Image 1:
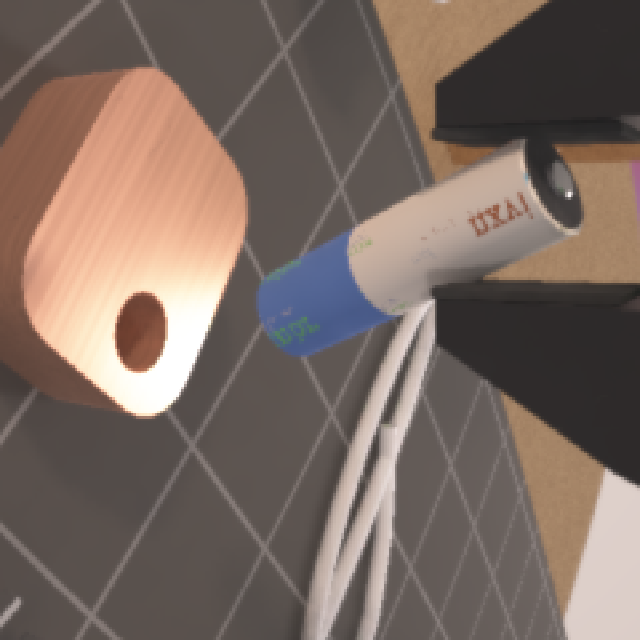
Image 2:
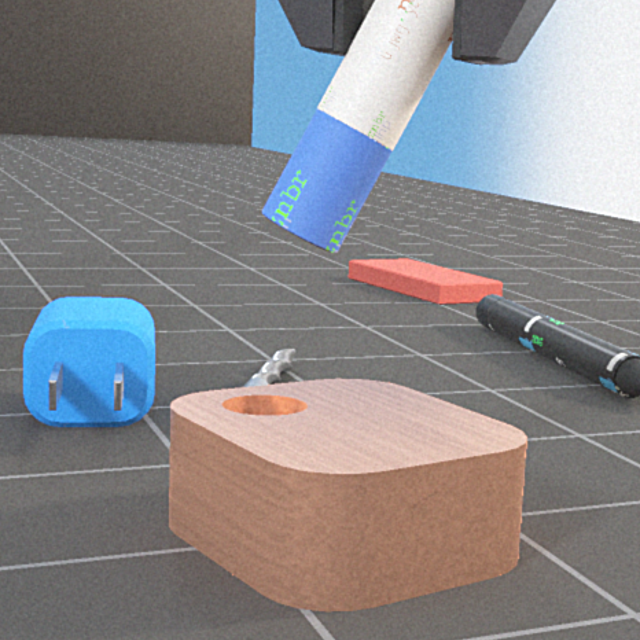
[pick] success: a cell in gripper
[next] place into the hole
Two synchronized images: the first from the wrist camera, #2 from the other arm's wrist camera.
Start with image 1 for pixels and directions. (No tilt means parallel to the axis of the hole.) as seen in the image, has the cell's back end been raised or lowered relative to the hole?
it's been raised.

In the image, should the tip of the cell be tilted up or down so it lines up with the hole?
up

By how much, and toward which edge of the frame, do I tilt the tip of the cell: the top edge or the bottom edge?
21° toward the top edge

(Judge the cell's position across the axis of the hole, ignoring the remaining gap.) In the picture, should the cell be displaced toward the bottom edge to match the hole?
Yes

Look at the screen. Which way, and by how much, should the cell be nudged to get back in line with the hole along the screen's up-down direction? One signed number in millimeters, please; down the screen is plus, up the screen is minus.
+5.2 mm

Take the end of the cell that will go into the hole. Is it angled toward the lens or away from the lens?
Away from the lens

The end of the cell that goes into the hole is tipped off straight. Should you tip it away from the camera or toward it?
toward
